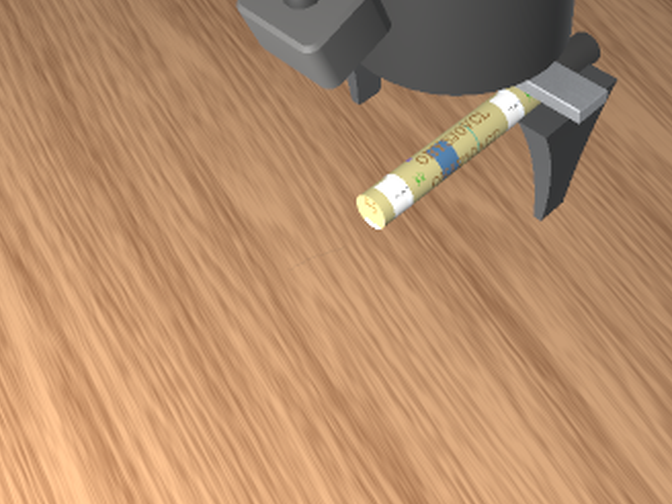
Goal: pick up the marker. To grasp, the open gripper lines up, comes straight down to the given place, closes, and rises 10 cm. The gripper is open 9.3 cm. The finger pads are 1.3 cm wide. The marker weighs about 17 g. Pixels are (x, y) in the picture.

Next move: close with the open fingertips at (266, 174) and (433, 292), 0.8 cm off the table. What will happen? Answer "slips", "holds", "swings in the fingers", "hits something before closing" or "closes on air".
closes on air
